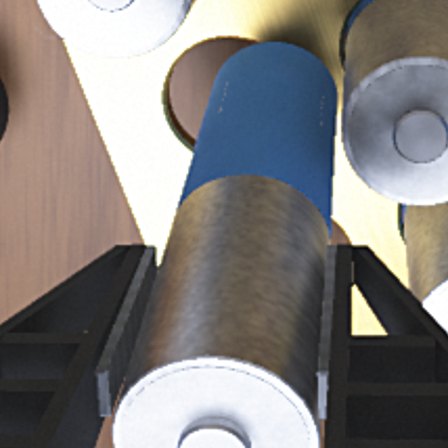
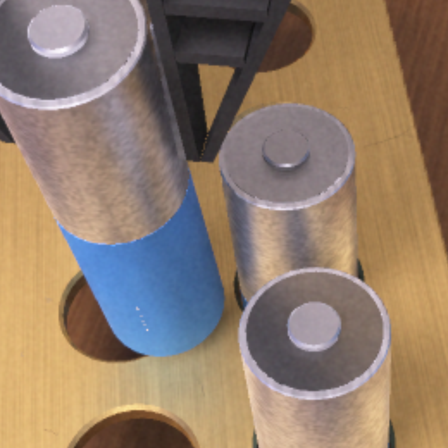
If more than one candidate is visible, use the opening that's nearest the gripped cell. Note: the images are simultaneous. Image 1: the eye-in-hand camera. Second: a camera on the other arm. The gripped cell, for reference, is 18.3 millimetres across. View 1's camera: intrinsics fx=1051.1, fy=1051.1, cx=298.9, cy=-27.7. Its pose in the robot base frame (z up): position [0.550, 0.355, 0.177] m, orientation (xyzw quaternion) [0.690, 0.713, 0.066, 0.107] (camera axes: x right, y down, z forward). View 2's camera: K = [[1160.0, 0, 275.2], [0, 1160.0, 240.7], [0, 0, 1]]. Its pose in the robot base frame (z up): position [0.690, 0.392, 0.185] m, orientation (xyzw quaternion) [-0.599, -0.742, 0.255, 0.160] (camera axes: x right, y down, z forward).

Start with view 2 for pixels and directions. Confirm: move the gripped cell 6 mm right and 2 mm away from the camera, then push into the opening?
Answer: No. That move goes the wrong way. Swing the gripped cell's tail end 3.0° right and 5.7° away from the camera, pivoting on its tip. Shift the gripped cell 6 mm left and 2 mm away from the camera. Then slide it straight in.
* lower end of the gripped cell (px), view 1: (275, 98)
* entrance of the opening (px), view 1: (229, 101)
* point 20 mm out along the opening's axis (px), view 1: (210, 157)
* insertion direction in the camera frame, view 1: [0.06, -0.24, 0.97]
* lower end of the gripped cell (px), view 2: (165, 302)
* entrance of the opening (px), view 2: (123, 305)
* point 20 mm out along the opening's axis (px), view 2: (98, 230)
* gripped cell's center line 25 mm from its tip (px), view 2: (134, 222)
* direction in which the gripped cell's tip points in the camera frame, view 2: [0.09, 0.48, 0.88]
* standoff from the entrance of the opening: 1 mm
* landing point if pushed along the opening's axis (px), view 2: (166, 306)
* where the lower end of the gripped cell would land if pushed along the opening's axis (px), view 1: (275, 95)
